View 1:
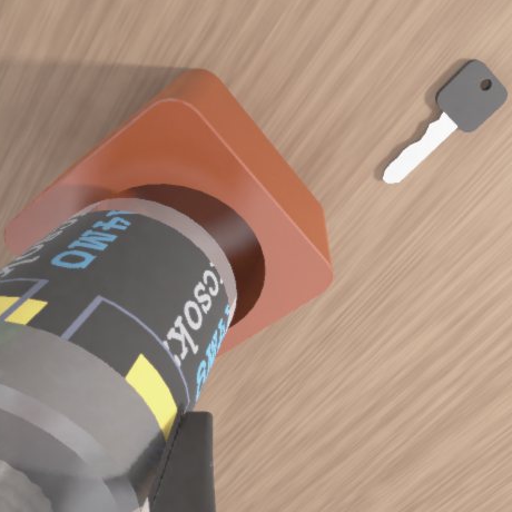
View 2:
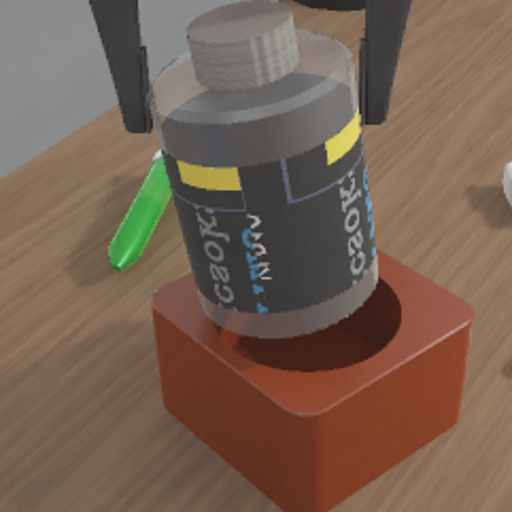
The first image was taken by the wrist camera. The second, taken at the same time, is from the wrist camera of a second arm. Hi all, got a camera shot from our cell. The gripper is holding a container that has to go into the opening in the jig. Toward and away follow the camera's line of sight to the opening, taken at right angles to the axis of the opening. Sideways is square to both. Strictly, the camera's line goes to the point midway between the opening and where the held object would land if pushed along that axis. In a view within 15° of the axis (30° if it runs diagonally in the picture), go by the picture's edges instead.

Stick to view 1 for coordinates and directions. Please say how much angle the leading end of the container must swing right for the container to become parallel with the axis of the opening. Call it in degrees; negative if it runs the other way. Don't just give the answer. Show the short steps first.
Leading end at (148, 280)
50 mm back along its center line: (42, 416)
If it were straight, that would be at (83, 425)
The difference has a component of 41.6 px left
At about 5.48 px/mm, that's 41.6 / 5.48 = 7.6 mm
Its back end leans asin(7.6 / 50) = 9° that way, so its leading end points right
=> -9
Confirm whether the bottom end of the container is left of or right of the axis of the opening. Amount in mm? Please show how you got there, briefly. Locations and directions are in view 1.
Leading end at (148, 280), opening at (172, 269)
Gap along the axis ≈ 7.7 mm
Pushed straight in, it lands at (155, 265)
Its miss has a component of 17.8 px left
Scale that way ≈ 3.44 px/mm
Offset = 17.8 / 3.44 = 5.2 mm
=> left, 5.2 mm
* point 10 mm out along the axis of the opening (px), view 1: (165, 288)
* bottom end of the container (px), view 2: (289, 287)
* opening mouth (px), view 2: (306, 310)
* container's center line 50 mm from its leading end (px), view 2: (259, 131)
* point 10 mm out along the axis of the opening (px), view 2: (307, 283)
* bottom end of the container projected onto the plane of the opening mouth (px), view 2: (289, 308)
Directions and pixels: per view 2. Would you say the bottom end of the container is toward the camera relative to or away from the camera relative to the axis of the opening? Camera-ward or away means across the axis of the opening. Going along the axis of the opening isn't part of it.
away
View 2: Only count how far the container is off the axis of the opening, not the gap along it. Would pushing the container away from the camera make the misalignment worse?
Yes
